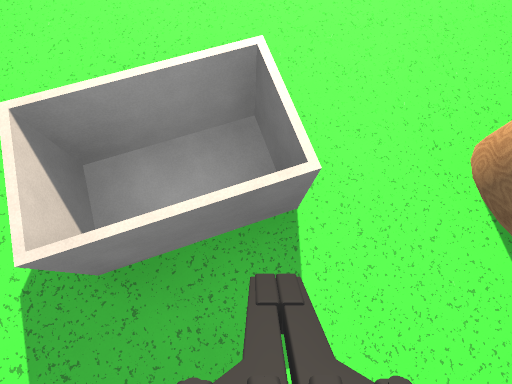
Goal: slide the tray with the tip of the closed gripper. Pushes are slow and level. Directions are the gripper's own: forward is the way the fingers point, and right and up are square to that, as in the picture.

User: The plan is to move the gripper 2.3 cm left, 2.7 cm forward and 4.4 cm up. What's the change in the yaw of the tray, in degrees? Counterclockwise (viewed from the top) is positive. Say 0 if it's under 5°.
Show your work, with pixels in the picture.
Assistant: The push goes from (275, 287) to (217, 159).
In the picture, it goes mostly up.
The center of mass is at (176, 169). Projected to the push's height, it's at (163, 147).
The push's line passes right of the center of mass.
Pushing up, right of the center of mass, turns it counterclockwise.
Answer: 14

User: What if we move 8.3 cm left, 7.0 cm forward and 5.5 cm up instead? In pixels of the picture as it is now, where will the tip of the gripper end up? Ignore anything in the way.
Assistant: (114, 126)

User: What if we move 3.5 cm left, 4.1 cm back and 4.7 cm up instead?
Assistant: (122, 186)
